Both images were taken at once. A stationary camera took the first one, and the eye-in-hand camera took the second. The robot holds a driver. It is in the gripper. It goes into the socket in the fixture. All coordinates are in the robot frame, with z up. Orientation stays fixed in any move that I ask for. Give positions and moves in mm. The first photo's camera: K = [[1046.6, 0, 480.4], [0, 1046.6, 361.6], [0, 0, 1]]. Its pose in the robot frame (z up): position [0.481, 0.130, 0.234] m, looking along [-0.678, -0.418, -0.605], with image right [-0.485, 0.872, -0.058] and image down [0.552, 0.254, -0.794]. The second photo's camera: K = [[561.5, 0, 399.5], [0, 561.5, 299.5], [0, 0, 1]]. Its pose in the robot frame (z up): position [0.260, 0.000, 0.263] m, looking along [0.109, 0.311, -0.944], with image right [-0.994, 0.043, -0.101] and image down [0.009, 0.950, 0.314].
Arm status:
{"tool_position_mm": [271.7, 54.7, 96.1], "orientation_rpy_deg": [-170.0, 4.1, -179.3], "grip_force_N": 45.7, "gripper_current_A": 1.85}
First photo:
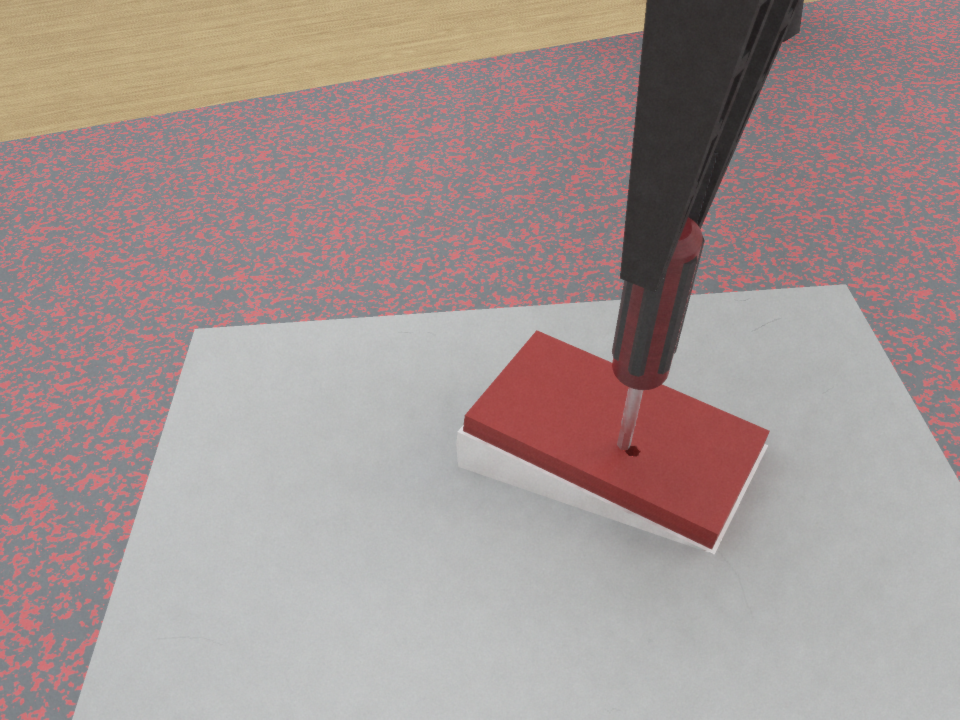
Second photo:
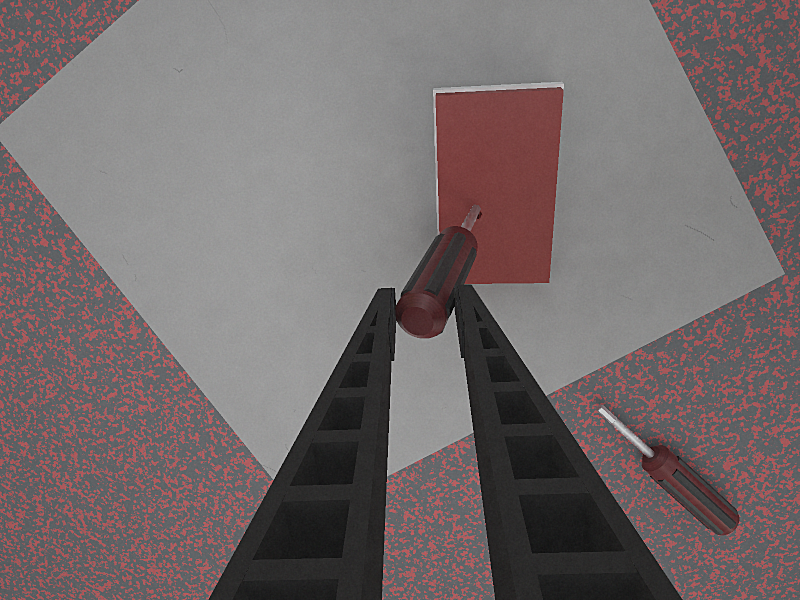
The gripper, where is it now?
[271.7, 54.7, 96.1]
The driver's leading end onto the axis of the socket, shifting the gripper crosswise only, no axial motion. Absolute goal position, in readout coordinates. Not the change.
[271.7, 57.7, 95.6]
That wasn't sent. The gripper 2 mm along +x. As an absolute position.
[273.7, 54.7, 96.1]
